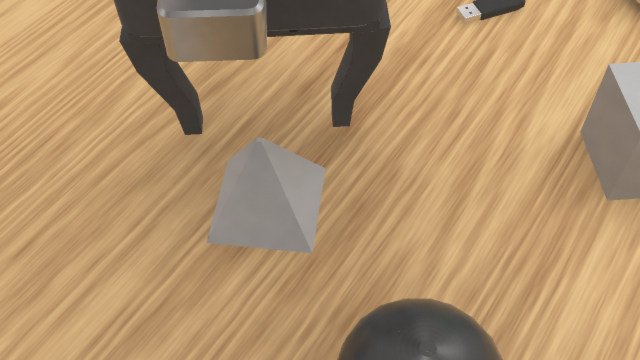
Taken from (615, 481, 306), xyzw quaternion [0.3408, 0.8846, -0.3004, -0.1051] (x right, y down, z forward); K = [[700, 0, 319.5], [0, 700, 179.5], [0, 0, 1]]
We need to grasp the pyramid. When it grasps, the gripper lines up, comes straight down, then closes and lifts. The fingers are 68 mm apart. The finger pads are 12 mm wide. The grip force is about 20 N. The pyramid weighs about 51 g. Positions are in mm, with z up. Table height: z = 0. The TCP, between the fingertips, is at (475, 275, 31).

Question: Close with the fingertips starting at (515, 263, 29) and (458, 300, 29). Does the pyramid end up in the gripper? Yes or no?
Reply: No

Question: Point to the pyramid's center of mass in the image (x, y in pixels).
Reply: (266, 188)
